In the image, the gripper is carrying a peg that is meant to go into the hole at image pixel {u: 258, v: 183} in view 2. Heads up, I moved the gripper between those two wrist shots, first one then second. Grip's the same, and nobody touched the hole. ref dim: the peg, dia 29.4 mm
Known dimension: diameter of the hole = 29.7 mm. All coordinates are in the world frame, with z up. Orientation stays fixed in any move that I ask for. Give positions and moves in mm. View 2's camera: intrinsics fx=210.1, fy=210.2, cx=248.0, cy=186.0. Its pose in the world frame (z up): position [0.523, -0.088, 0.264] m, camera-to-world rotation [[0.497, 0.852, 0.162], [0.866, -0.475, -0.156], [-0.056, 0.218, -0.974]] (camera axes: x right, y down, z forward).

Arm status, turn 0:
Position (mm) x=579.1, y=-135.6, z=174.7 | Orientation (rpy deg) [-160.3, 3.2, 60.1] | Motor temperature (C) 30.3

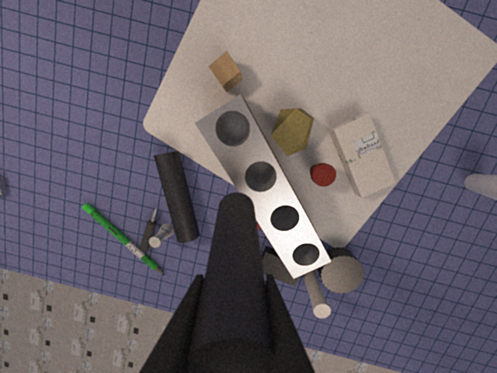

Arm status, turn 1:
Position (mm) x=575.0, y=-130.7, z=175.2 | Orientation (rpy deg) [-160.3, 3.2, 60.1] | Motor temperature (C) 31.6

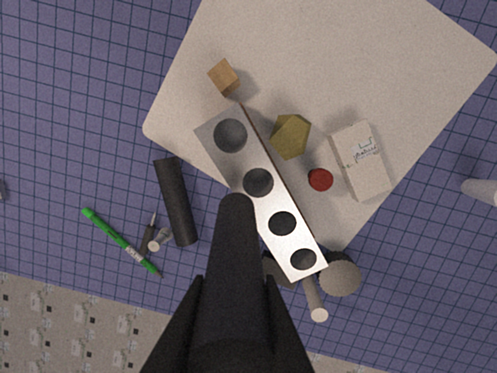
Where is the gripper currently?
x=575.0, y=-130.7, z=175.2
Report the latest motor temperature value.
31.6 C
